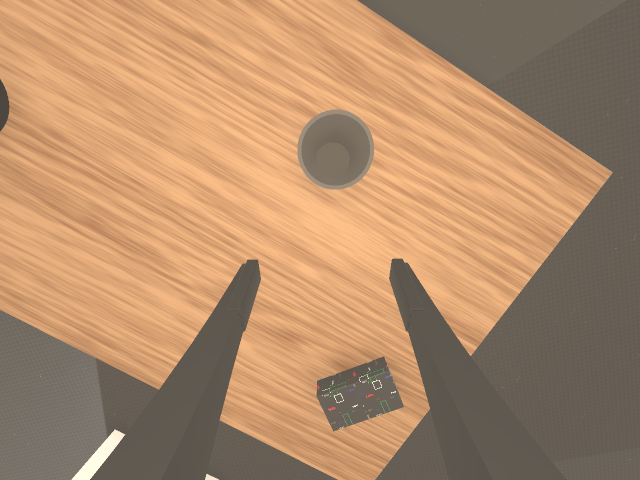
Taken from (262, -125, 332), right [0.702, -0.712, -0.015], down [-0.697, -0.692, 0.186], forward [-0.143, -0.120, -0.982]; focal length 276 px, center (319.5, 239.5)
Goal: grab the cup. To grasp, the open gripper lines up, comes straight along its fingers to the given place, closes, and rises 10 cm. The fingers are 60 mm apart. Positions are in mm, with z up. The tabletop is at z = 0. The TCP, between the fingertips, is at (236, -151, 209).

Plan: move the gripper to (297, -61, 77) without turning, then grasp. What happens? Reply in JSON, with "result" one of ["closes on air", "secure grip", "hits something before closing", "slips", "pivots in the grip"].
{"result": "hits something before closing"}
